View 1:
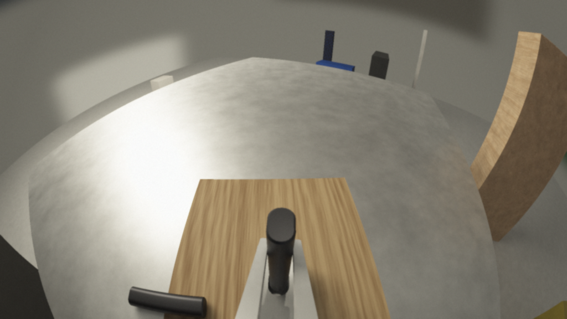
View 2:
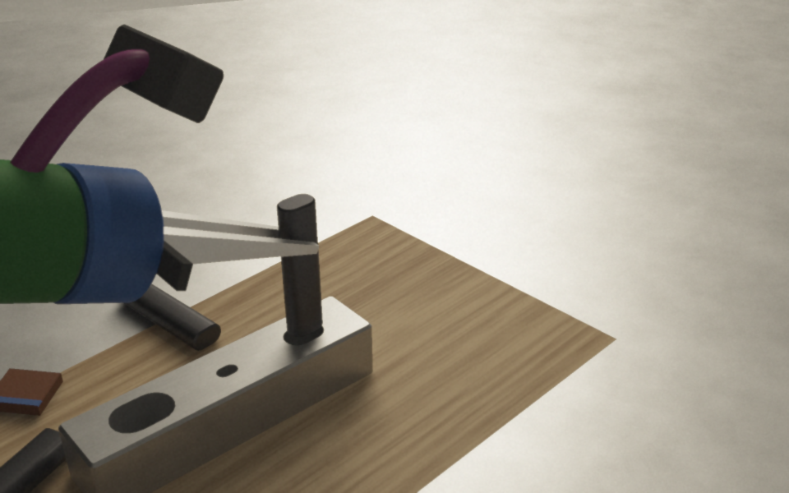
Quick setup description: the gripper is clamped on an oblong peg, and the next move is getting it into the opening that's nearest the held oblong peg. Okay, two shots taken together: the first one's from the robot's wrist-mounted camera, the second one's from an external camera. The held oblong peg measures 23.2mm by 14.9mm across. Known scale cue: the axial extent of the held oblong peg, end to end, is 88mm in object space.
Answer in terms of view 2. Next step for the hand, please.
It's lined up and straight, so slide it straight in.
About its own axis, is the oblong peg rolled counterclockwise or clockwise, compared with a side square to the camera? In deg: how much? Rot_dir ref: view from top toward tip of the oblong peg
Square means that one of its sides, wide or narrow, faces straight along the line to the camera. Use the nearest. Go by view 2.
counterclockwise, 33°
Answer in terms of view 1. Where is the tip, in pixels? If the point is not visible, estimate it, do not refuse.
(278, 279)
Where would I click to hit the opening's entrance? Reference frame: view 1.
(278, 281)
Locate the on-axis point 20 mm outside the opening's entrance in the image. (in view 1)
(279, 274)
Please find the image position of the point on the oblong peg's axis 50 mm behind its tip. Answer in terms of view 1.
(279, 255)
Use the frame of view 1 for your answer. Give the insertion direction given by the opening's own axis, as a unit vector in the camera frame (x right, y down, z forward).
[-0.03, 0.79, 0.61]
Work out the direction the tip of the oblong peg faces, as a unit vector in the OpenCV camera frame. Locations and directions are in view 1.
[-0.03, 0.79, 0.61]
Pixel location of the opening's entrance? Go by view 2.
(303, 333)
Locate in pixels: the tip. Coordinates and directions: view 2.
(305, 327)
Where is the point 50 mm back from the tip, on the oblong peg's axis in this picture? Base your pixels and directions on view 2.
(300, 258)
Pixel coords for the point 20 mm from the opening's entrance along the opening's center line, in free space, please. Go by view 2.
(301, 306)
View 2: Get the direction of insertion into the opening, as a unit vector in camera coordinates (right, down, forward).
[0.01, 0.85, 0.53]
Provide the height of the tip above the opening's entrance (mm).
3.4 mm
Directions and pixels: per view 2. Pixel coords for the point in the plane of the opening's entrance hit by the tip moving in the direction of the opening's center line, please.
(305, 332)
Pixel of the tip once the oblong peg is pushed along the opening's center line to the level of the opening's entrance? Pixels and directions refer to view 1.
(278, 280)
